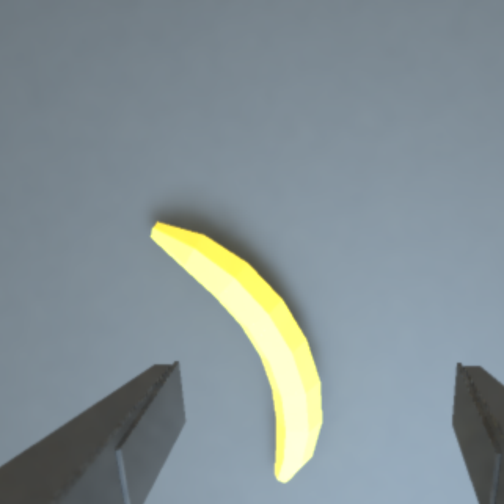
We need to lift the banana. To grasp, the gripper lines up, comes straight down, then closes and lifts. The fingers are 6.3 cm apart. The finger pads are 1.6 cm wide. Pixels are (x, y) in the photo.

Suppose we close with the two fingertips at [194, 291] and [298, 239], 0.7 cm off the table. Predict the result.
It's held firmly, and lifts cleanly.
